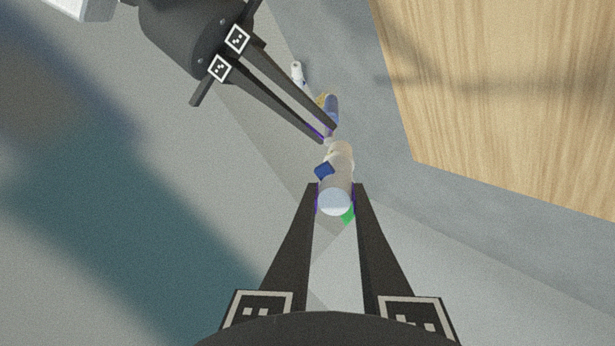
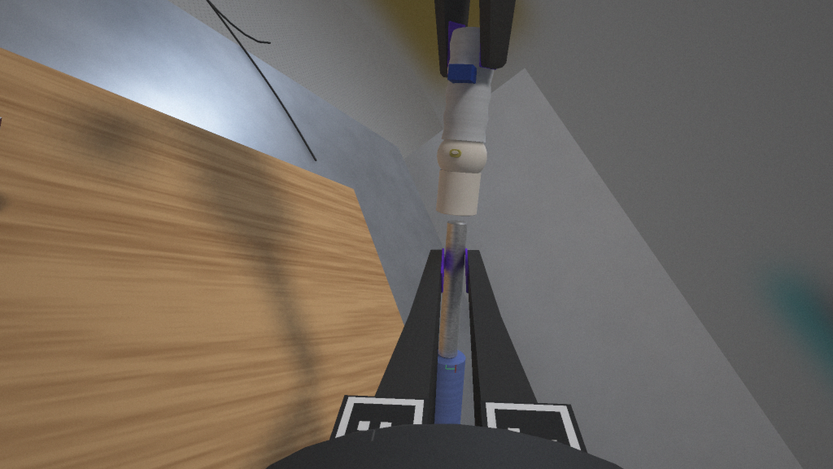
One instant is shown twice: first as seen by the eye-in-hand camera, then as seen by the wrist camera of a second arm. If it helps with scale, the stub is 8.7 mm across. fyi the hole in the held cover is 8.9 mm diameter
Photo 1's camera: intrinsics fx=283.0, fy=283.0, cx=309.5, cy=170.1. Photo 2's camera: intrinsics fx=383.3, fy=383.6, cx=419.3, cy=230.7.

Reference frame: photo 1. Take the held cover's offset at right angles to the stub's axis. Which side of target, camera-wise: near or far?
Far.
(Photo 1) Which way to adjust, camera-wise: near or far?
Near.
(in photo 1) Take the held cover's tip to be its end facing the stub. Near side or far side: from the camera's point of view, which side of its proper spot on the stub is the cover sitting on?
Far side
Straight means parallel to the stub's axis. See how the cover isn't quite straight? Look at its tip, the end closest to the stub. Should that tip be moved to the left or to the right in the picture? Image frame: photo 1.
Left
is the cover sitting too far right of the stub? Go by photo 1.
yes
